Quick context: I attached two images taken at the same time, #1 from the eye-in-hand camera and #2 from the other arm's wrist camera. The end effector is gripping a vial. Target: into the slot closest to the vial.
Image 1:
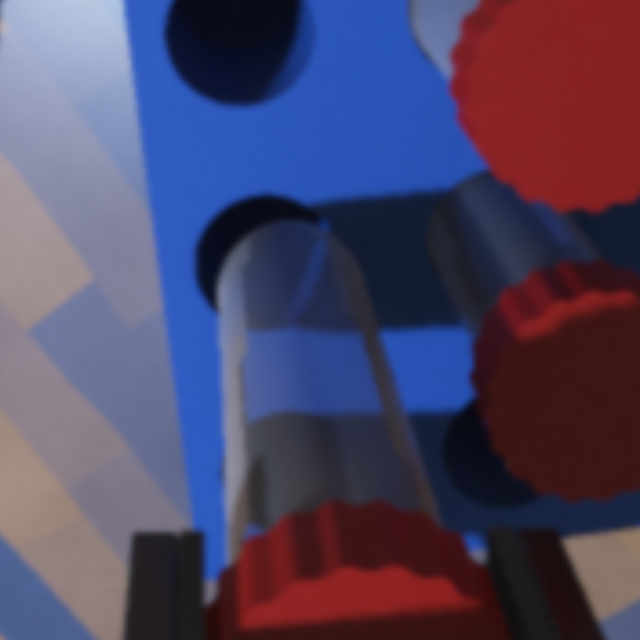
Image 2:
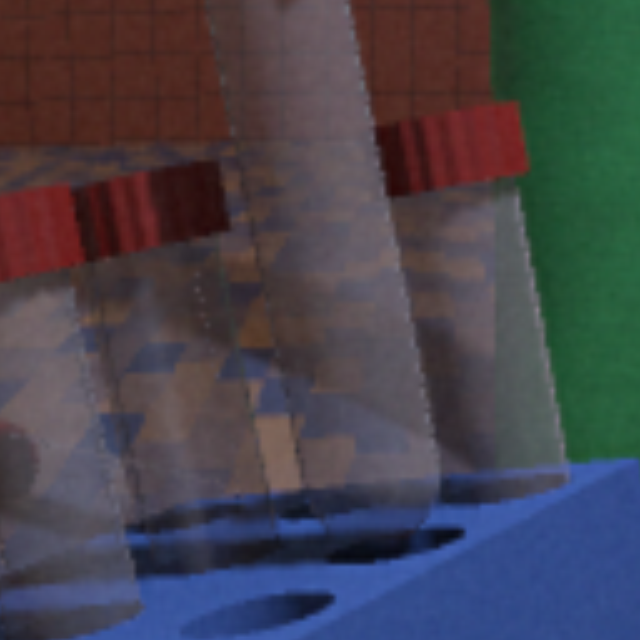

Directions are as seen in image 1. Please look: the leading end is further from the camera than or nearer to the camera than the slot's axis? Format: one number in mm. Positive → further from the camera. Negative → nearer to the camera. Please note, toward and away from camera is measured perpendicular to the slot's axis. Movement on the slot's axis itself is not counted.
2

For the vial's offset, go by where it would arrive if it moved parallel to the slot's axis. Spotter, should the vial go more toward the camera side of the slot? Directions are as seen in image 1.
Yes

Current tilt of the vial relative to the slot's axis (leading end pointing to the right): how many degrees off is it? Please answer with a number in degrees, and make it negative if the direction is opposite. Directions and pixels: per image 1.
0

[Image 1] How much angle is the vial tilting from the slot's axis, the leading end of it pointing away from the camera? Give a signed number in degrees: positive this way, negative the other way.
0
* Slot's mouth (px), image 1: (266, 263)
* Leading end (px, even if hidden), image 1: (287, 271)
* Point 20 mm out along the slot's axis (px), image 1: (272, 308)
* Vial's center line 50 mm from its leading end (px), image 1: (310, 401)
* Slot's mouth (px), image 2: (395, 545)
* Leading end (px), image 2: (385, 542)
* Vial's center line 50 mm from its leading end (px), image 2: (319, 220)
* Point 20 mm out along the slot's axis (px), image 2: (369, 416)
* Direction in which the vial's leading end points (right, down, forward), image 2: [0.19, 0.95, 0.24]
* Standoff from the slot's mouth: 0 mm
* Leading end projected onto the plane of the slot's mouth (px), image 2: (385, 543)
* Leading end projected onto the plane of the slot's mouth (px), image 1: (287, 271)

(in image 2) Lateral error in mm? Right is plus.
-2 mm

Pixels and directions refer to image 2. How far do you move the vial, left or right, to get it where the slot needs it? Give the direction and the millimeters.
2 mm right

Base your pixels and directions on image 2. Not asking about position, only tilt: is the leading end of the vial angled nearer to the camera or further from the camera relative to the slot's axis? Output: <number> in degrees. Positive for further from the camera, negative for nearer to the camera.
0
